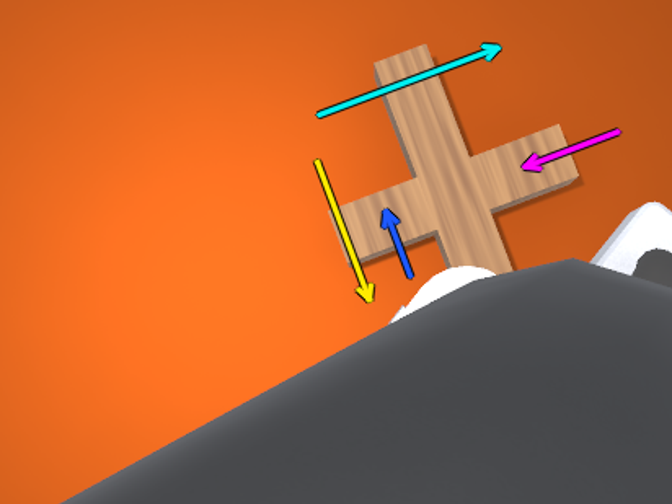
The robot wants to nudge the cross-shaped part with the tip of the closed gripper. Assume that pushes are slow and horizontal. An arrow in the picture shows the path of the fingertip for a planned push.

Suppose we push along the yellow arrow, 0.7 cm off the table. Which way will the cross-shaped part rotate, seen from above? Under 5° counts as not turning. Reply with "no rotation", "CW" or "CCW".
CCW
